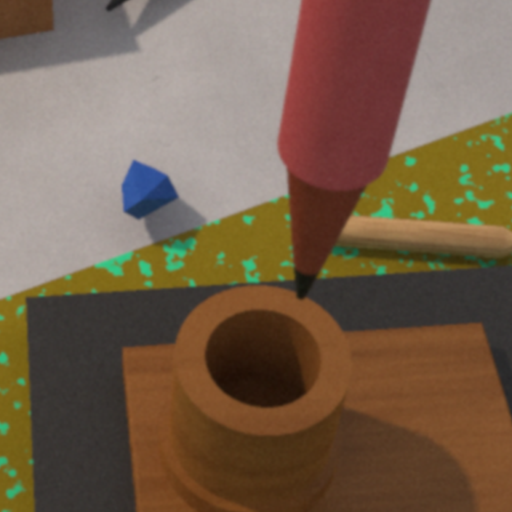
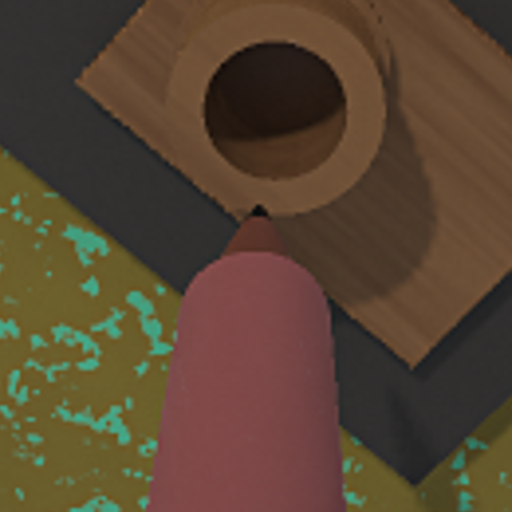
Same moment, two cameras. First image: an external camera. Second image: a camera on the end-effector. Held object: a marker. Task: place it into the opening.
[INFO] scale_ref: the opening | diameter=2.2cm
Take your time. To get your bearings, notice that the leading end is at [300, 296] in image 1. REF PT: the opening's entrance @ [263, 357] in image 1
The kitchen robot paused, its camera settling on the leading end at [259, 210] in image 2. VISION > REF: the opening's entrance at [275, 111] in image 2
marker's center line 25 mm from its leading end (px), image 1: [322, 198]
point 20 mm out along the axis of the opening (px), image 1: [273, 295]
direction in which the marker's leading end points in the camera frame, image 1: [-0.06, 0.65, 0.76]
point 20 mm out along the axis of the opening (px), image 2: [270, 150]
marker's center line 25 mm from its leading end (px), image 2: [256, 282]
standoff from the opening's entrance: 27.0 mm
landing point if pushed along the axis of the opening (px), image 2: [267, 150]
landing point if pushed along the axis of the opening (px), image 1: [284, 380]
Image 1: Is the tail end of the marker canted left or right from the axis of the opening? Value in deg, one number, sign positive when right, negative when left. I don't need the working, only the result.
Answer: 1
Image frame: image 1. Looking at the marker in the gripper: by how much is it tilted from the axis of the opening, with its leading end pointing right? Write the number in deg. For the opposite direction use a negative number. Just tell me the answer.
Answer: -1
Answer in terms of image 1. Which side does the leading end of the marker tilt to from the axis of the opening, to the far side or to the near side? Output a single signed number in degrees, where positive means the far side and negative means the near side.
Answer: -2
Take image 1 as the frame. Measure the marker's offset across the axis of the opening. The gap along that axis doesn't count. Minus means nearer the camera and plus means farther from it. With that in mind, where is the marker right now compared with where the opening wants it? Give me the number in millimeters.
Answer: -4.3 mm
